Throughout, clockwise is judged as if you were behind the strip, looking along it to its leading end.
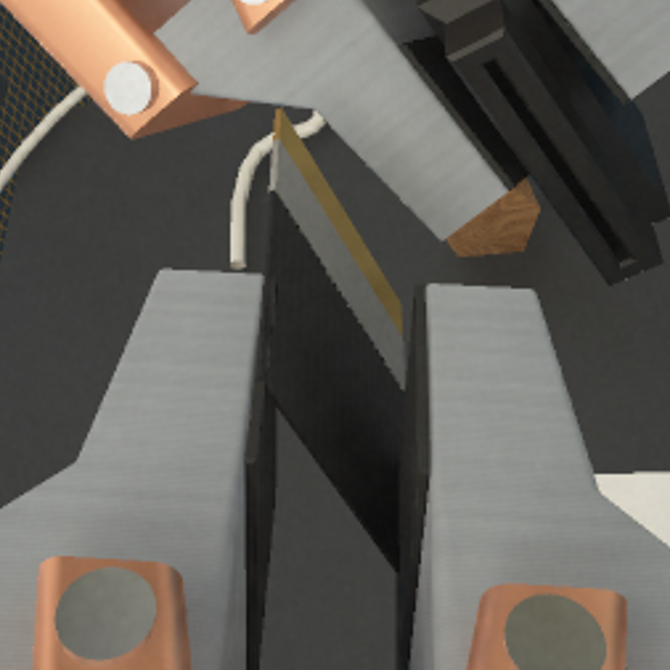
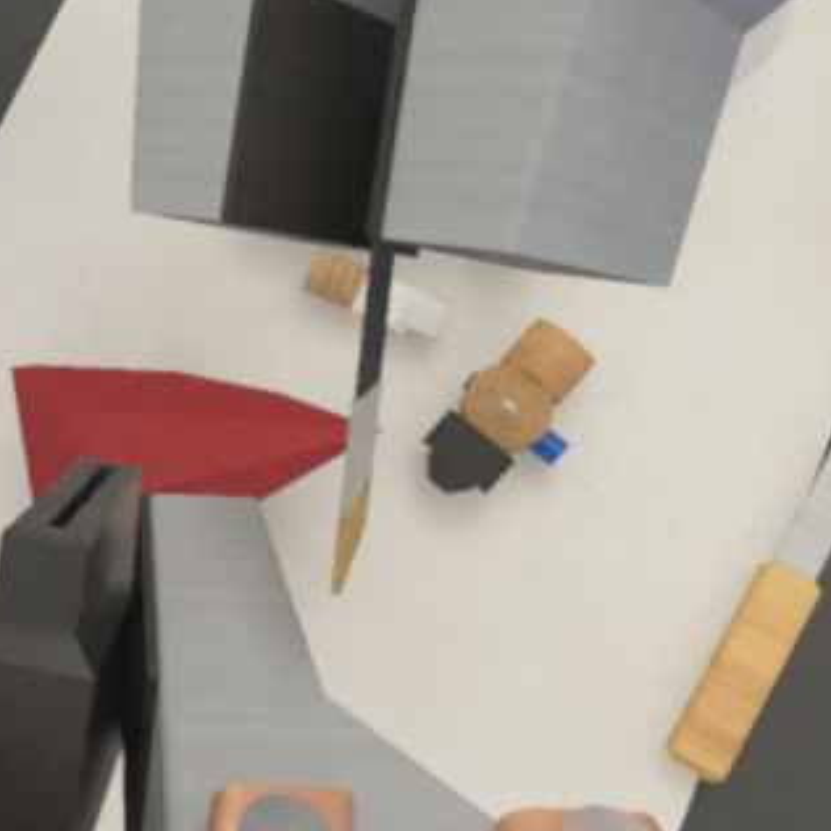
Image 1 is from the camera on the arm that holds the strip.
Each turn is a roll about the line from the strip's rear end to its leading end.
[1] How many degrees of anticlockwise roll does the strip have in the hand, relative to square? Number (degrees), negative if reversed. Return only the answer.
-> 27
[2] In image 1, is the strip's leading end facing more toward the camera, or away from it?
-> away
